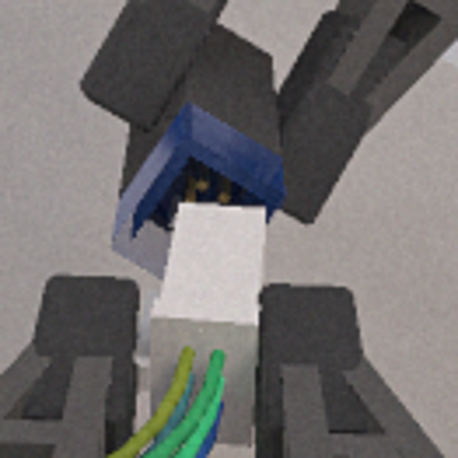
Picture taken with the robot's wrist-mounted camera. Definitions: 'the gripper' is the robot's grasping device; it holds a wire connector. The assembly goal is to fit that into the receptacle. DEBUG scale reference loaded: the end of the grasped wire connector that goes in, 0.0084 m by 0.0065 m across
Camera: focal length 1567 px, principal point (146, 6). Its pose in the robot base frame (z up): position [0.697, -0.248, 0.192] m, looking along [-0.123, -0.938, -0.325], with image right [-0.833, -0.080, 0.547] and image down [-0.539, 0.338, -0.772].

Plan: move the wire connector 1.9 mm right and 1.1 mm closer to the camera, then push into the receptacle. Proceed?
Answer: No. That move goes the wrong way. Swing the wire connector's tail end 4° right and 7° closer to the camera, pivoting on its leading end. Twist it 31° clockwise, as seen from its tail end. Shift the wire connector 1.9 mm left and 1.1 mm closer to the camera. Then push it straight in.

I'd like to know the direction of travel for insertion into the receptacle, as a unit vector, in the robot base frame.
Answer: [0.00, -1.00, -0.06]

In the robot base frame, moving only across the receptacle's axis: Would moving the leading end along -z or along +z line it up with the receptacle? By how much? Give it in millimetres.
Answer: 0.1 mm -z

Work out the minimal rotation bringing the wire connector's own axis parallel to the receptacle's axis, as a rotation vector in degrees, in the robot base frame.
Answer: [8, 0, 0]

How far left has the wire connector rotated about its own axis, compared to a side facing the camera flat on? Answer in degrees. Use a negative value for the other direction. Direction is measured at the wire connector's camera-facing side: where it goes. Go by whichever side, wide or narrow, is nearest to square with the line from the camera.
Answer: 5

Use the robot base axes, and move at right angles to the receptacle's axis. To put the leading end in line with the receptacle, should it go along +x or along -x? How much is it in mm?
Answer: 2.2 mm +x

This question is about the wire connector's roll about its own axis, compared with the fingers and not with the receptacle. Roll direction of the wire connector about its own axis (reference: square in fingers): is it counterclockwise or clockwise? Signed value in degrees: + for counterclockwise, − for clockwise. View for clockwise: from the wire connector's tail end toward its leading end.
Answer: 0

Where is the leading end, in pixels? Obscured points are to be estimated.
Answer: (221, 251)

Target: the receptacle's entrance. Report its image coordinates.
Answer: (197, 222)

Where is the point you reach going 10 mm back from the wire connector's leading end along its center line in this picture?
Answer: (210, 329)

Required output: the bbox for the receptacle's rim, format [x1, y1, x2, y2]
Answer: [129, 155, 265, 287]

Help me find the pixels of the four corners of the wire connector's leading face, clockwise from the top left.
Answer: (179, 200), (266, 206), (262, 301), (177, 295)

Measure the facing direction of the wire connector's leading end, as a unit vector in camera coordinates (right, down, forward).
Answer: [0.12, -0.40, 0.91]

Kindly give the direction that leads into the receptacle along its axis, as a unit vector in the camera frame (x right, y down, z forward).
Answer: [0.05, -0.29, 0.96]

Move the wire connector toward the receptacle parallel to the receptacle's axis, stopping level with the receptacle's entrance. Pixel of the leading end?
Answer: (221, 236)

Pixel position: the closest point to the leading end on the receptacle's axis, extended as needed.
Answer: (196, 237)

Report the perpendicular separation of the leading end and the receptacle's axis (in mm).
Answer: 2.2
